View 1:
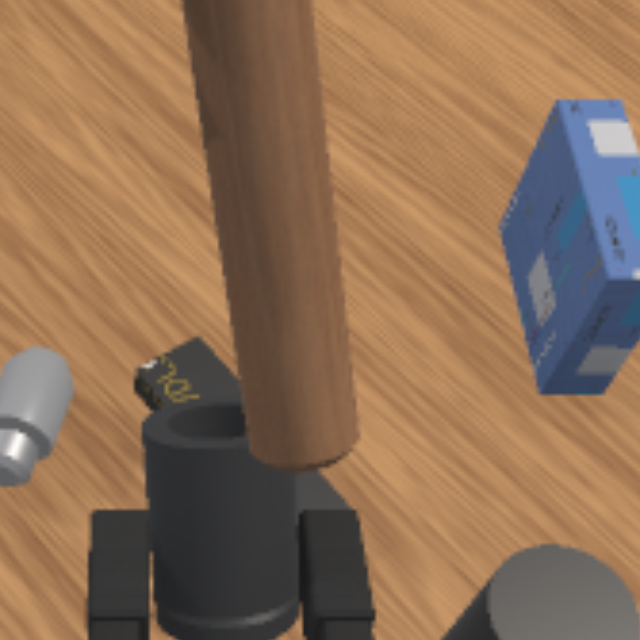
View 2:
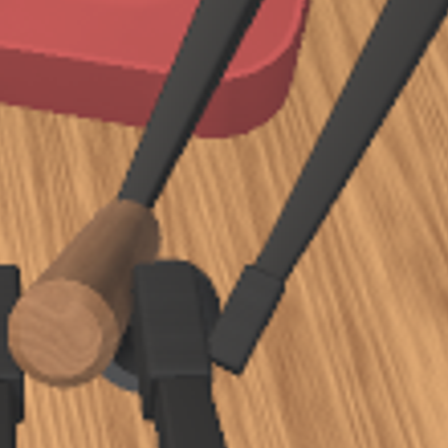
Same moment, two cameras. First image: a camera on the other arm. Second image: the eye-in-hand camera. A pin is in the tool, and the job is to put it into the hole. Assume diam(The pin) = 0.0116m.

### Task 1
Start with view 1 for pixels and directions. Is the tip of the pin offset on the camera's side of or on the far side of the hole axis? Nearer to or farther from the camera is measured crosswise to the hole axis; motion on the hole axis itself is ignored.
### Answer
Camera's side

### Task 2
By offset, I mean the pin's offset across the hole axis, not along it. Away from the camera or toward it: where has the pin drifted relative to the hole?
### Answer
Toward it

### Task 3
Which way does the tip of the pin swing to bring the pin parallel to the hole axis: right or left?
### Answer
Left

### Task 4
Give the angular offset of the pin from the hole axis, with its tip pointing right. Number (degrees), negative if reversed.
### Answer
+6

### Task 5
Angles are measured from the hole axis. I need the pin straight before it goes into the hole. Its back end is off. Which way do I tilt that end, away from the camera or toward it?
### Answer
Away from the camera.

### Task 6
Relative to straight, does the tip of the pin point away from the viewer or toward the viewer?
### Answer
away
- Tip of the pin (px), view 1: (306, 454)
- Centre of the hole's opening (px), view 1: (218, 421)
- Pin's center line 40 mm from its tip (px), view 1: (254, 62)
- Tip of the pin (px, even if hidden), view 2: (125, 236)
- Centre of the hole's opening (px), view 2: (141, 338)
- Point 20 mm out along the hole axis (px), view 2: (113, 367)
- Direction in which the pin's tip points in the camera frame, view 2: [0.18, -0.18, 0.97]
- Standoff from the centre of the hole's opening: 0.6 mm
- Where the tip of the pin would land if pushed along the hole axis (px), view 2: (126, 235)
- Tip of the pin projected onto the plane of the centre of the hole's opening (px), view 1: (306, 460)
